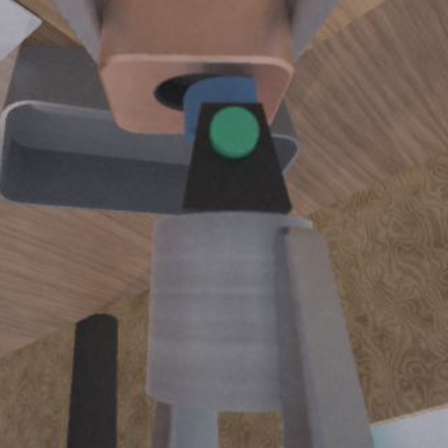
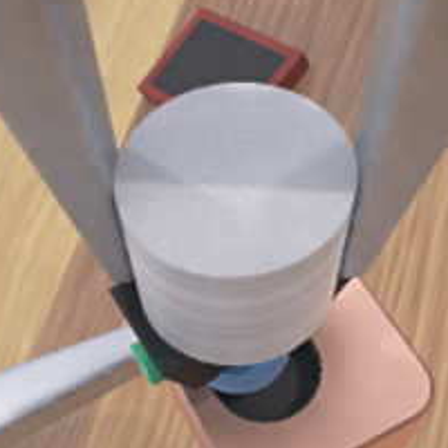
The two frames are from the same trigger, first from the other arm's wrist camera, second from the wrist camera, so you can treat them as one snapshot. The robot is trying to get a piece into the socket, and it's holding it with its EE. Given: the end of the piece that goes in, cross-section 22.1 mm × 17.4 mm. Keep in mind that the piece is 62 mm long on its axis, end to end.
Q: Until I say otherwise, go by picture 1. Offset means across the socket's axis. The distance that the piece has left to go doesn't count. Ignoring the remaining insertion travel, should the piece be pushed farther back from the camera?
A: Yes.
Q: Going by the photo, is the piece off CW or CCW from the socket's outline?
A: It's off 3° CCW.
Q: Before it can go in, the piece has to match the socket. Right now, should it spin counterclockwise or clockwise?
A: clockwise
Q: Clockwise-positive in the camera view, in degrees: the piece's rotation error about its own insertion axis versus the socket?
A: -3°
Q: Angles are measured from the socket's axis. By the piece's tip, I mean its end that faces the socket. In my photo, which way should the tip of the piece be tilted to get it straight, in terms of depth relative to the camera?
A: Away from the camera
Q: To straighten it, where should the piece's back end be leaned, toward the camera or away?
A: It should be leaned toward the camera.
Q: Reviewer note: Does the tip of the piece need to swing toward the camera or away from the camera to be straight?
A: The tip needs to swing 2° away from the camera.
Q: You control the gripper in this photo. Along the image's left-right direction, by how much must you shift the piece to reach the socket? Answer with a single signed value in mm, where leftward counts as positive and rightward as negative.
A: +6.9 mm
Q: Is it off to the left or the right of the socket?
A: right
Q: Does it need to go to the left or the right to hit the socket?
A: left
